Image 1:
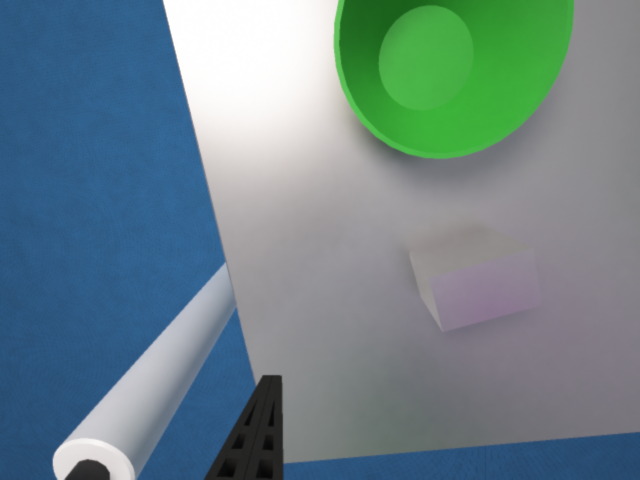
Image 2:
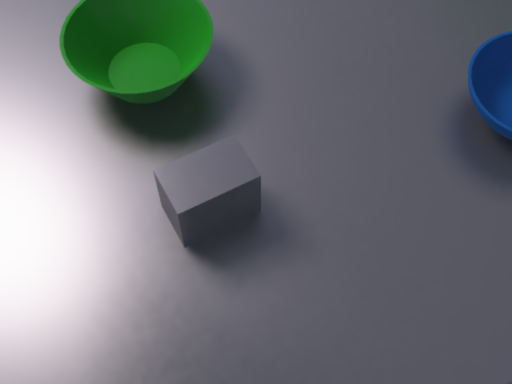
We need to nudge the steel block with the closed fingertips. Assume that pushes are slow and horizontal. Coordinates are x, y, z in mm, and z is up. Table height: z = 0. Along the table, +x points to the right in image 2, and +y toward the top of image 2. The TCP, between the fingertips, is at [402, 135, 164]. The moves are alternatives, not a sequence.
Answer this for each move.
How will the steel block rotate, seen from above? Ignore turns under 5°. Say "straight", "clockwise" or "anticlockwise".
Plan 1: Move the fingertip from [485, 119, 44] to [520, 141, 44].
straight
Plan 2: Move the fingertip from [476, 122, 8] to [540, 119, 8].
anticlockwise
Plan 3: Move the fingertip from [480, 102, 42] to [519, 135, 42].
straight
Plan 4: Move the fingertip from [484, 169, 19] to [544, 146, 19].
anticlockwise
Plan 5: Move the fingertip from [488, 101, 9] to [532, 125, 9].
anticlockwise
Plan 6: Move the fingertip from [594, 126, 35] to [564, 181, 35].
anticlockwise
